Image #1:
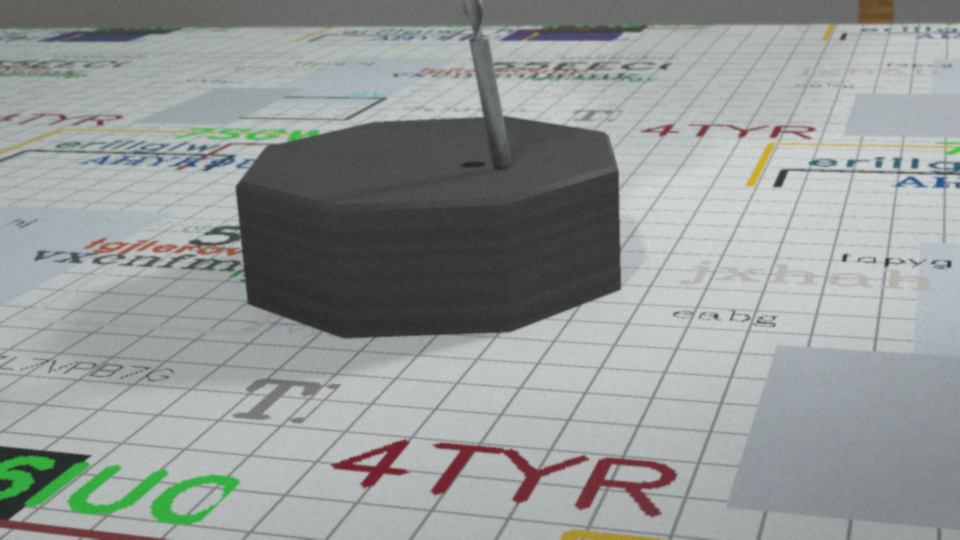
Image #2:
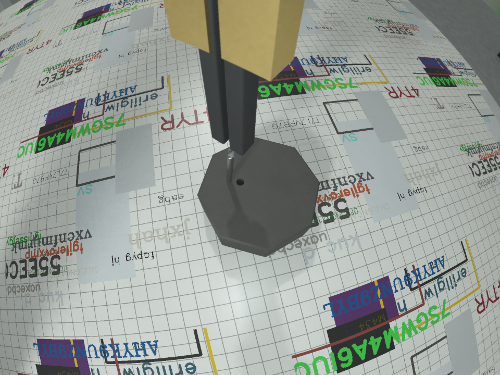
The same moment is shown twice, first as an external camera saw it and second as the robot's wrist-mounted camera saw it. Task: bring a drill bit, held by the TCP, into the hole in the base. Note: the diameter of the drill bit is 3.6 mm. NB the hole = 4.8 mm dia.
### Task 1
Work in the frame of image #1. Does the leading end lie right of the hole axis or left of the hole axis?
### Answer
Right
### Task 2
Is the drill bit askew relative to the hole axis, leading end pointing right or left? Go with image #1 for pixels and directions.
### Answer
Right
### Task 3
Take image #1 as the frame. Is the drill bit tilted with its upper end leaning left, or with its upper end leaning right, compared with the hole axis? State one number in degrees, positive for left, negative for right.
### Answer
8
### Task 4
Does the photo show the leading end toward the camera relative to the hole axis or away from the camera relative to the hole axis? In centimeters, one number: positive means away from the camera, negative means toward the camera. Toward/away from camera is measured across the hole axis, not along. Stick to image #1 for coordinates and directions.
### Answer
-0.4
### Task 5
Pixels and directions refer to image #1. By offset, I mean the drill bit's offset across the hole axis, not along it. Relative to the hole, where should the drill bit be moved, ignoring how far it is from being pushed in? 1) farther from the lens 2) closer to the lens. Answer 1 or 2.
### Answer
1
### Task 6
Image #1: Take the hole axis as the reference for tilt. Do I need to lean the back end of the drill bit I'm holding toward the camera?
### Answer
No.
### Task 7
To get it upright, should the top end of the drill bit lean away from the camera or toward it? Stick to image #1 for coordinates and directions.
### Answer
away
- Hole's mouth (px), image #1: [473, 164]
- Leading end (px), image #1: [502, 166]
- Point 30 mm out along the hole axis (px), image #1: [464, 3]
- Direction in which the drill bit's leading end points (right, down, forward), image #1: [0.18, 0.91, 0.36]
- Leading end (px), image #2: [228, 180]
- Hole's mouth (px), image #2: [240, 182]
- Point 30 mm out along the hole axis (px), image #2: [239, 157]
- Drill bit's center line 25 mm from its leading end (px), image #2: [230, 155]
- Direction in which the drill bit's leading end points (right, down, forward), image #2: [-0.11, 0.51, 0.85]
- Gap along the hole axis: 0.0 cm
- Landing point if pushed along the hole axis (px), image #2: [229, 180]
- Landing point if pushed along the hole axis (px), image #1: [502, 168]
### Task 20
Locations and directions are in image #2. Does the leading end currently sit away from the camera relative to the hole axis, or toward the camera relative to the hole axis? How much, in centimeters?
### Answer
Away, 0.1 cm
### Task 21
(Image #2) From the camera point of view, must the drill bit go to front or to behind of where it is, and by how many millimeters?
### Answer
To front, 1 mm
